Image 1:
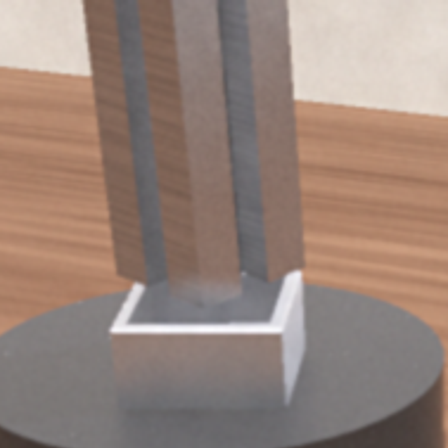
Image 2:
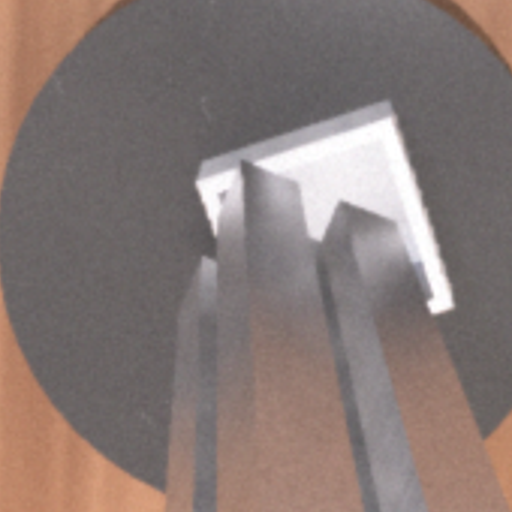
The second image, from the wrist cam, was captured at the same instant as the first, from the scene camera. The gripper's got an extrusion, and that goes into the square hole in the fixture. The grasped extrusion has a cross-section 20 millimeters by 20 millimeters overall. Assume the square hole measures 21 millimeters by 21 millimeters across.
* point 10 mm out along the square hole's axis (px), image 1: (203, 231)
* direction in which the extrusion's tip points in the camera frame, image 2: [-0.07, -0.34, 0.94]
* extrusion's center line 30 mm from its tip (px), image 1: (190, 64)
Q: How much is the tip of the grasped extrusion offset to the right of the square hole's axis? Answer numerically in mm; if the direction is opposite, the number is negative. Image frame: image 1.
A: 1
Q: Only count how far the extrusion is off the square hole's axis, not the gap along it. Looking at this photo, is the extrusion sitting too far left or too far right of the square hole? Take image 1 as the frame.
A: It's sitting too far right.
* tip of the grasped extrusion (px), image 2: (287, 266)
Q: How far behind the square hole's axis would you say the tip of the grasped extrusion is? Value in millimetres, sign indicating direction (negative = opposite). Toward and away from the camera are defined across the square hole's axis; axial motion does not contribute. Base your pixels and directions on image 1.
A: 5
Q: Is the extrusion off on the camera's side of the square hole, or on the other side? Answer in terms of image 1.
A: the other side
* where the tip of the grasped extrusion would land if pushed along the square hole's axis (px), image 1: (211, 286)
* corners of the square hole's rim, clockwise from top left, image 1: (150, 275), (287, 274), (270, 324), (125, 324)
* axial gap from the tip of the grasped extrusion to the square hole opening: 2 mm
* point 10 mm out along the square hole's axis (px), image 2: (327, 267)
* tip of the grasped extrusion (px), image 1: (210, 271)
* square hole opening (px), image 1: (208, 298)
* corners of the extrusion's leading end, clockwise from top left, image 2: (240, 158), (396, 221), (331, 369), (178, 310)
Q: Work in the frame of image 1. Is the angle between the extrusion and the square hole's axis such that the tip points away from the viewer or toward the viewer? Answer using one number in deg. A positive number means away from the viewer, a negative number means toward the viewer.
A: 3
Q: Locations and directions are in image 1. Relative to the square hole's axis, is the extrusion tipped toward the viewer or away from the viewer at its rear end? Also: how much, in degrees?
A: toward, 3°
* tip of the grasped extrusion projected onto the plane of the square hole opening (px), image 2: (287, 261)
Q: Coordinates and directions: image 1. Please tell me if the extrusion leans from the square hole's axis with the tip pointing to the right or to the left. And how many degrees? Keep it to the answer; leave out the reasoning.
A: right, 1°
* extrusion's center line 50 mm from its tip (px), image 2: (305, 397)
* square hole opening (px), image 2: (327, 246)
